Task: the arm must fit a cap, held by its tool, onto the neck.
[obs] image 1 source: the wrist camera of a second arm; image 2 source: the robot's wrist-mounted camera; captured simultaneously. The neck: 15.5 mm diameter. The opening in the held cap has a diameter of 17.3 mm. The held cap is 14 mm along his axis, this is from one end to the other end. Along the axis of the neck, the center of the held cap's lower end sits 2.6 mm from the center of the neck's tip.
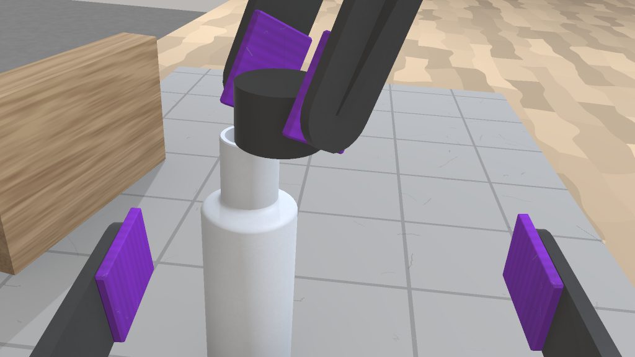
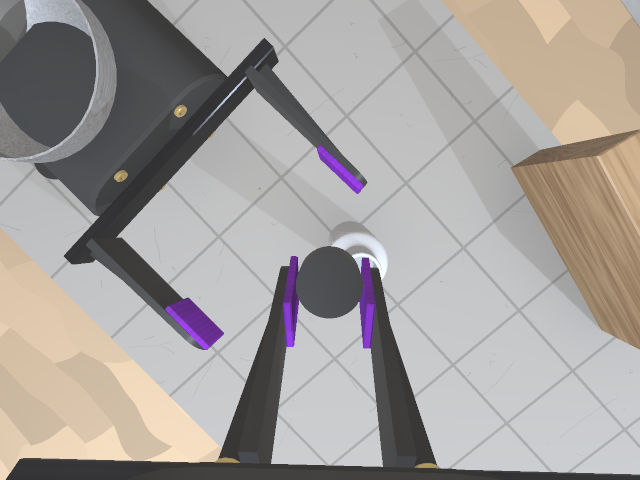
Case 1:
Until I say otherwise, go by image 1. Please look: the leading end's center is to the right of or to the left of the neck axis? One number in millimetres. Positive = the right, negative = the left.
7.4
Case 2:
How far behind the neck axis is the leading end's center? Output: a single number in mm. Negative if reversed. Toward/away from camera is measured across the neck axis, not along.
-9.1
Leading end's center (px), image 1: (280, 140)
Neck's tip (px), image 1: (249, 134)
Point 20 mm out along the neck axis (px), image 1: (250, 57)
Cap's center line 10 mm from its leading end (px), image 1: (281, 100)
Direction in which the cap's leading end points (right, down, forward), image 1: [-0.06, 0.89, 0.46]
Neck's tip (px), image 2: (361, 273)
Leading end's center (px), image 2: (329, 275)
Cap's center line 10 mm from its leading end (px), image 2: (329, 282)
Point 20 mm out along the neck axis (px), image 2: (366, 287)
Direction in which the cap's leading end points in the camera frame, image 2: [0.02, -0.12, 0.99]
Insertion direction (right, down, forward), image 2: [0.02, -0.12, 0.99]
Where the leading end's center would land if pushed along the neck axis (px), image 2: (329, 274)
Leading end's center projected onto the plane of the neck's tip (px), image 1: (279, 150)
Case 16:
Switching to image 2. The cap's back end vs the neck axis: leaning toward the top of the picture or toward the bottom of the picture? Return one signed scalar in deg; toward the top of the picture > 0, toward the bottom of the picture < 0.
0
